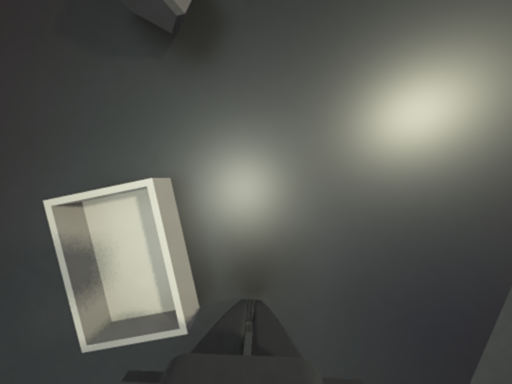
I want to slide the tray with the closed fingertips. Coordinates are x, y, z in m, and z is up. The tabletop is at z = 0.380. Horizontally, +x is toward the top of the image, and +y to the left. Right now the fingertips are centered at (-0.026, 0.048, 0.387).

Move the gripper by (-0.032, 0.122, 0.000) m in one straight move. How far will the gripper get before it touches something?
About 0.024 m
